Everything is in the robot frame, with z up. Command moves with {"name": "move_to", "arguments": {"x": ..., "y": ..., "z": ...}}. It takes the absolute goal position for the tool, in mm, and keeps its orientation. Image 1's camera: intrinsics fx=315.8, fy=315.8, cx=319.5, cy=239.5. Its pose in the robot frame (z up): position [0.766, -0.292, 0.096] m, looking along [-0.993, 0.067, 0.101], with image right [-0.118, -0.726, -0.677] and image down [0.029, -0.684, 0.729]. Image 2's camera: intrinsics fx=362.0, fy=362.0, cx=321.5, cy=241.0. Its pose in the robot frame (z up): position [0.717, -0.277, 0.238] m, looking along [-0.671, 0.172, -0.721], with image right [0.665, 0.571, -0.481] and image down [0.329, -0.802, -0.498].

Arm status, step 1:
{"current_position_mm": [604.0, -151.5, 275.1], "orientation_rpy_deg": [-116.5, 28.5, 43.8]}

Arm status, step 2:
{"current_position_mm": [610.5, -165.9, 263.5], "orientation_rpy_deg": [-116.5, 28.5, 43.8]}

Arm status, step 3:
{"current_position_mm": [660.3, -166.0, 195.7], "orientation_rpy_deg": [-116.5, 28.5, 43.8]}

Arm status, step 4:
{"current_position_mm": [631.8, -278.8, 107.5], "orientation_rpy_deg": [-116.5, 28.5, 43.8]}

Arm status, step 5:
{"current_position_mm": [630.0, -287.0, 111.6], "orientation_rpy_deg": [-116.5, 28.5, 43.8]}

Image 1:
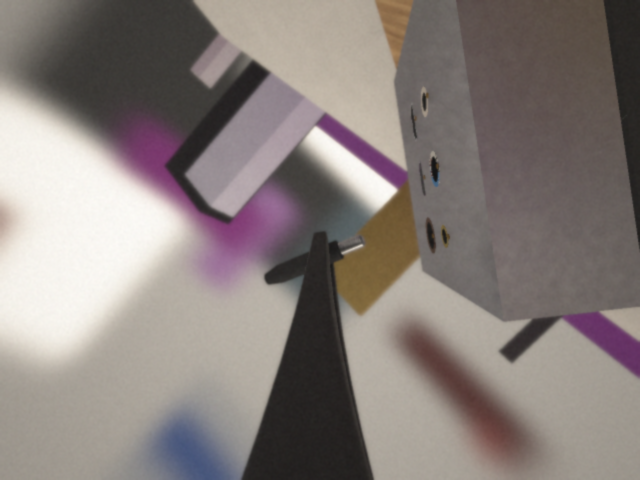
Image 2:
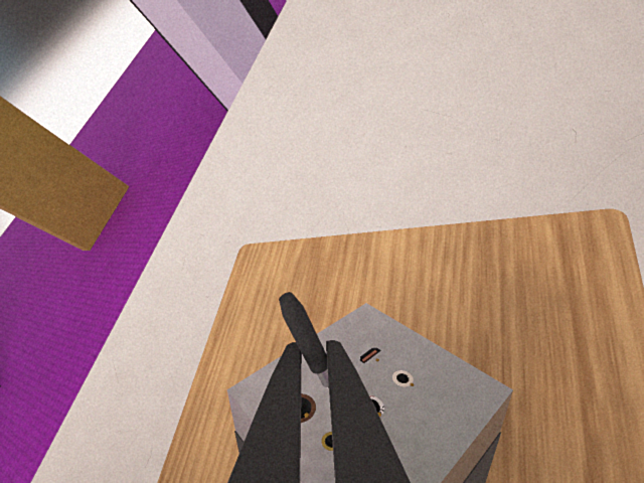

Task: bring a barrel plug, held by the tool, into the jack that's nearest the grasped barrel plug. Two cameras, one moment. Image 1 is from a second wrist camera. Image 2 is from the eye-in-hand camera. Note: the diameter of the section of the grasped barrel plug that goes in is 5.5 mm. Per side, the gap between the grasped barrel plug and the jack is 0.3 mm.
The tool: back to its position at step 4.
{"name": "move_to", "arguments": {"x": 631.8, "y": -278.8, "z": 107.5}}

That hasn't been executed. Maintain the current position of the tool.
{"name": "move_to", "arguments": {"x": 630.0, "y": -287.0, "z": 111.6}}
